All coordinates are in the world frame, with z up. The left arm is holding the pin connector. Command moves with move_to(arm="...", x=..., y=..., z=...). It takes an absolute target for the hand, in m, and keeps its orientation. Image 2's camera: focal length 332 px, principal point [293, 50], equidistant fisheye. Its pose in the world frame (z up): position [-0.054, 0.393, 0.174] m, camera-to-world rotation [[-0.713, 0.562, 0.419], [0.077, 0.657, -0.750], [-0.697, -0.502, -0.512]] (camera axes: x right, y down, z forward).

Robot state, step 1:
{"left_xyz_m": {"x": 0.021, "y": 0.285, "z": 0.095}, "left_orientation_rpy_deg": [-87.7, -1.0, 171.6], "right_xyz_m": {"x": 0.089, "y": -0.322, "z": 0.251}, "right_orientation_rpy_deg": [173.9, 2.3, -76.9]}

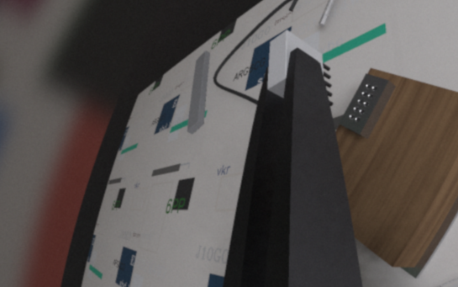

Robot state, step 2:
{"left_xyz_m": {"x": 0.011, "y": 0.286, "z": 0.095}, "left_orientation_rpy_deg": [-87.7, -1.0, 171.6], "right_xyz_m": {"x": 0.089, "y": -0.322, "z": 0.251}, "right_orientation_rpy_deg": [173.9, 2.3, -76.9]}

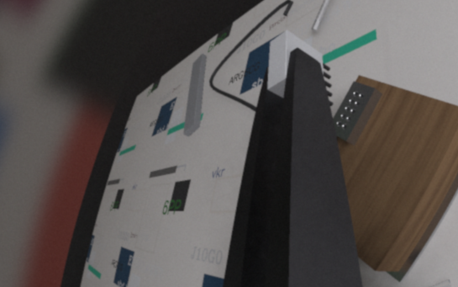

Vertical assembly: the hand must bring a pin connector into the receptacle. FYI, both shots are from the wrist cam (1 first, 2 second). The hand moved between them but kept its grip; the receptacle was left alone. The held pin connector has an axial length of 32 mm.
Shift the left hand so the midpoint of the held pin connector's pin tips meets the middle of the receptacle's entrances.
move_to(arm="left", x=0.022, y=0.274, z=0.057)

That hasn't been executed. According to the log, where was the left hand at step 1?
{"x": 0.021, "y": 0.285, "z": 0.095}
